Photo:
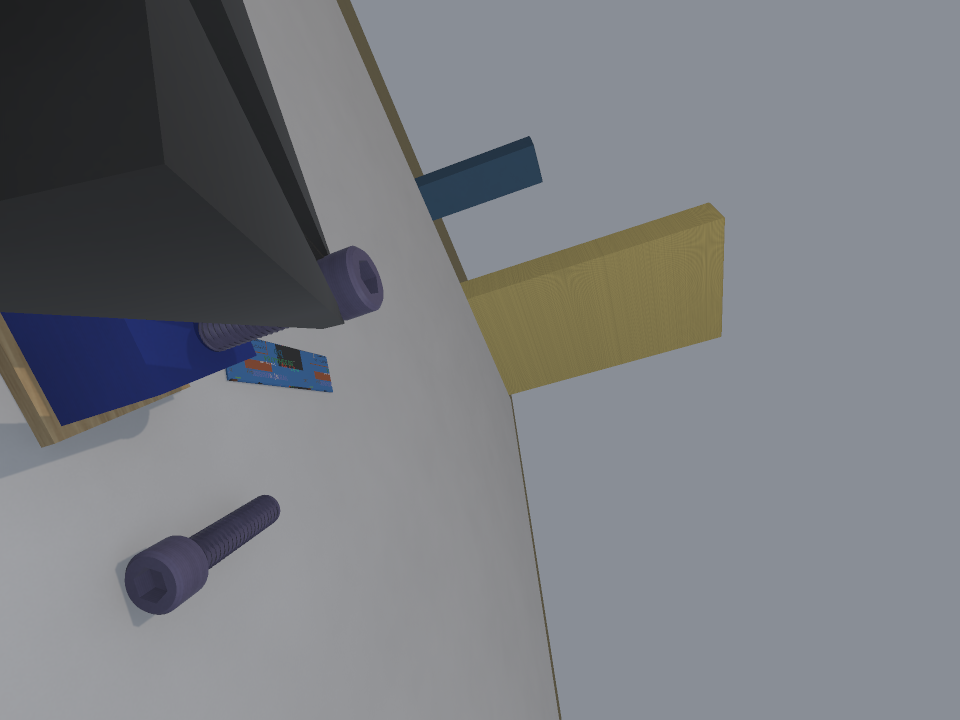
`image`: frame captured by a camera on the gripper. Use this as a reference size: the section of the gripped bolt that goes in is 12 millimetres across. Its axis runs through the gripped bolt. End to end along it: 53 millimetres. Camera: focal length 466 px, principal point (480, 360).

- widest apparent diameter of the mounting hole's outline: 47 px
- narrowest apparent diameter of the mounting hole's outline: 30 px
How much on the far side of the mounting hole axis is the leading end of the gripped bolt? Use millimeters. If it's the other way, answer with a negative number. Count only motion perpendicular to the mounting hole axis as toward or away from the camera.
0
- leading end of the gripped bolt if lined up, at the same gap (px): (212, 330)
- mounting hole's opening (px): (211, 330)
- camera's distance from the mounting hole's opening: 16.2 cm
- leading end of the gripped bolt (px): (213, 333)
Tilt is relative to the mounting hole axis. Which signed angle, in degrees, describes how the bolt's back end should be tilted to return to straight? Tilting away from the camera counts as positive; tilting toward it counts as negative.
+3°
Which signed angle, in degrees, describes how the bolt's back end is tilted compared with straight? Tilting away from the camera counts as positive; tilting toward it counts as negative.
-3°
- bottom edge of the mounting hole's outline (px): (221, 351)
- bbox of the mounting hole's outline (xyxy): [193, 308, 228, 351]
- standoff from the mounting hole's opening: 0 mm
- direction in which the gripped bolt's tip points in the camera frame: [-0.93, 0.28, 0.22]
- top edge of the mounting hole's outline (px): (201, 309)
